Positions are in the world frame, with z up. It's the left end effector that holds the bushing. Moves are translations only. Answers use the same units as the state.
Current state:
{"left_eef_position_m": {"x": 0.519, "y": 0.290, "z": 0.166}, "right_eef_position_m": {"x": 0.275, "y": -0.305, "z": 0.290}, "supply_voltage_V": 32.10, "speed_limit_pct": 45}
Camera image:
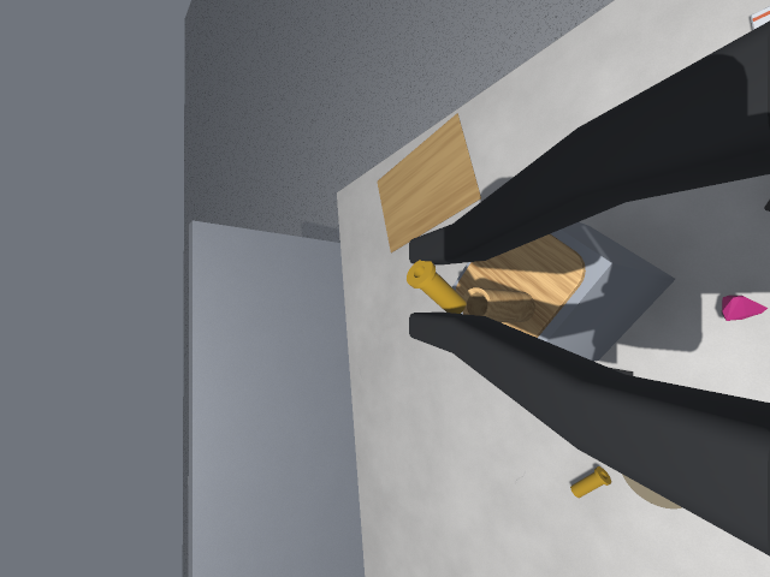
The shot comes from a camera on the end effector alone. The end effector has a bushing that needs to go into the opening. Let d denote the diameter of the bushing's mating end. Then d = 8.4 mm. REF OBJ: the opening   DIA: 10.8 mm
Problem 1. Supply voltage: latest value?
32.10 V
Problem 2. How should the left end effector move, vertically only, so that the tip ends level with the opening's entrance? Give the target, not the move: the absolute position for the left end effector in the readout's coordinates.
{"x": 0.519, "y": 0.290, "z": 0.147}
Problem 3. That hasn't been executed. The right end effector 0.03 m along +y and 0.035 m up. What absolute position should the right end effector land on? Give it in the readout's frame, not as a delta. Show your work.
Now at {"x": 0.275, "y": -0.305, "z": 0.290}
Move by {"x": 0.000, "y": 0.030, "z": 0.035}
x: 0.275 + 0.000 = 0.275
y: -0.305 + 0.030 = -0.275
z: 0.290 + 0.035 = 0.325
=> {"x": 0.275, "y": -0.275, "z": 0.325}
